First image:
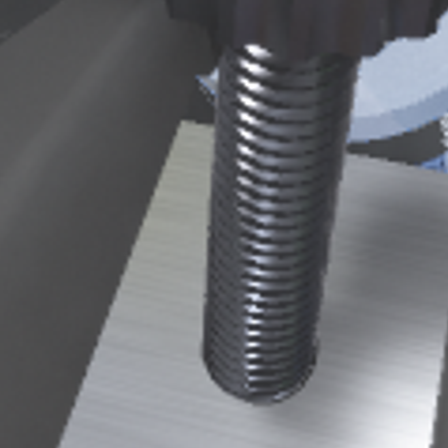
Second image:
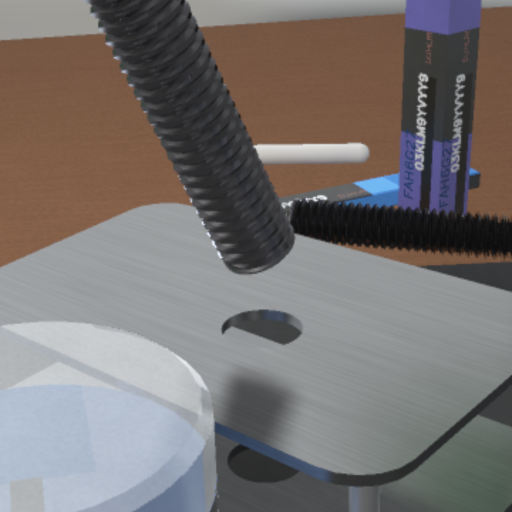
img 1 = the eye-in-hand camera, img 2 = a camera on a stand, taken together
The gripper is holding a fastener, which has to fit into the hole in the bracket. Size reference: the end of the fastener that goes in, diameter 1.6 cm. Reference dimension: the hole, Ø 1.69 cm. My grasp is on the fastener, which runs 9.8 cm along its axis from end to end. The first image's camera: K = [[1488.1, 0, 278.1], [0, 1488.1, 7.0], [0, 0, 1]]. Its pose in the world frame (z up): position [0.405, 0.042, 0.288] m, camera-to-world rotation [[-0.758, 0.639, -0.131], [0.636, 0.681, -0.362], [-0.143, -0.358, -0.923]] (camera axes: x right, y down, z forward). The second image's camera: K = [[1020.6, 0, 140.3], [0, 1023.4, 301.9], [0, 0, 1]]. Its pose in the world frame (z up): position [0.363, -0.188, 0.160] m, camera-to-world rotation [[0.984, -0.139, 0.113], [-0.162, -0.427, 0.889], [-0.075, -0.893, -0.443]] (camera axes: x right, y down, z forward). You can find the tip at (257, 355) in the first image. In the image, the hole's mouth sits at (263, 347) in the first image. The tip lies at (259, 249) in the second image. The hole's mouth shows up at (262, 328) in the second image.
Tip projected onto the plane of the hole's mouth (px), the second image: (261, 319)
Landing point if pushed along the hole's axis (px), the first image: (273, 370)

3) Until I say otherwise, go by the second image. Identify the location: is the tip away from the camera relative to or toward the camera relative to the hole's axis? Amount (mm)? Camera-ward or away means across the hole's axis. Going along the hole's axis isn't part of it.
4 mm away

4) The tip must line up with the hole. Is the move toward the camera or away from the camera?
Toward
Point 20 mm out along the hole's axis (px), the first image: (241, 326)
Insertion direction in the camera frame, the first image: [0.14, 0.36, 0.92]

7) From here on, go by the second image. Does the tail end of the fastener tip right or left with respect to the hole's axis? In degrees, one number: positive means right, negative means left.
-20

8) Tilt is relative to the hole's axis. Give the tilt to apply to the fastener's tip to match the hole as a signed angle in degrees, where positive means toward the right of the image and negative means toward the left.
-20°
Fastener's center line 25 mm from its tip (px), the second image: (212, 154)
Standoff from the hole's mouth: 16 mm
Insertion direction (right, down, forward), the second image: [0.08, 0.89, 0.44]
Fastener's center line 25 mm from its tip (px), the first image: (267, 256)

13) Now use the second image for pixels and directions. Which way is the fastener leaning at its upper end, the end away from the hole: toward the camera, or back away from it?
Toward the camera

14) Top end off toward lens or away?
toward
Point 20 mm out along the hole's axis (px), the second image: (259, 239)
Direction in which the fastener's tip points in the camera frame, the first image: [-0.07, 0.68, 0.73]
